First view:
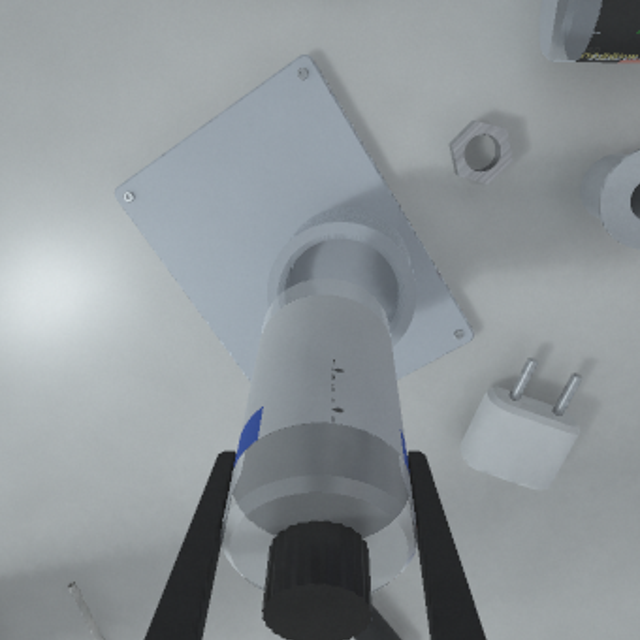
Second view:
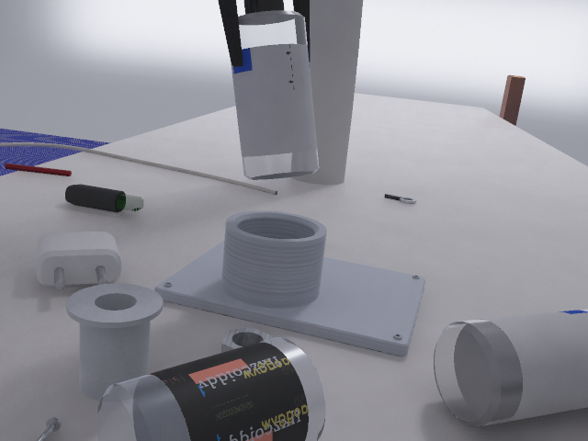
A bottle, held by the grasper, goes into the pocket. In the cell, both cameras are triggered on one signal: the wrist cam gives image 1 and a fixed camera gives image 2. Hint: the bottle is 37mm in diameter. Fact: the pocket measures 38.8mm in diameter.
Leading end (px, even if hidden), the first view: (326, 329)
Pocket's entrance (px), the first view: (341, 297)
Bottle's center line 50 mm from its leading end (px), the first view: (322, 455)
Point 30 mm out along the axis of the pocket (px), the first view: (334, 327)
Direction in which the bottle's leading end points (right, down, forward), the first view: [0.00, -0.54, 0.84]
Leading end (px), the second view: (282, 175)
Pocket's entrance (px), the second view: (276, 225)
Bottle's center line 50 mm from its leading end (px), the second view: (271, 71)
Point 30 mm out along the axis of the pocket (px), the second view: (282, 165)
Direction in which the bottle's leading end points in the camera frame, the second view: [0.10, 0.98, 0.15]
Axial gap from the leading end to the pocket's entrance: 24.4 mm
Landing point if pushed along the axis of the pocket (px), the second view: (277, 222)
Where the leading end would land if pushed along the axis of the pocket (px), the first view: (333, 304)
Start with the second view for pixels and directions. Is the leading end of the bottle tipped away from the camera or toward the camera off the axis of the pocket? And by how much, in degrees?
Toward, 8°
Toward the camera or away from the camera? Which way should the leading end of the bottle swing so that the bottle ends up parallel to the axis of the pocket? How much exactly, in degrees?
Away, 8°
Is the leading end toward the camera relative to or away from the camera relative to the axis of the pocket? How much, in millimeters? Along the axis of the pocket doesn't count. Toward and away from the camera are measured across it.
Away, 3.8 mm
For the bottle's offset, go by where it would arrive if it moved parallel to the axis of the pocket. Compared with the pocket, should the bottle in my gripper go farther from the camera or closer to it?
It should go closer to the camera.
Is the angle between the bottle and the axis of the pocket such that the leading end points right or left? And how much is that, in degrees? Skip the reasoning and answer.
Right, 12°
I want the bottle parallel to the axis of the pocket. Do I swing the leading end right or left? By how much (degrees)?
Left, 12°
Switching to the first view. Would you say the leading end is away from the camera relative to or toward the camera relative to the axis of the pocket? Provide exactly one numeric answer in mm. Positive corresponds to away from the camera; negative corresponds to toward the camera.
3.3
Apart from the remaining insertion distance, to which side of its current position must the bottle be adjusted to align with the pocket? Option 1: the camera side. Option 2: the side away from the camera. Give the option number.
1
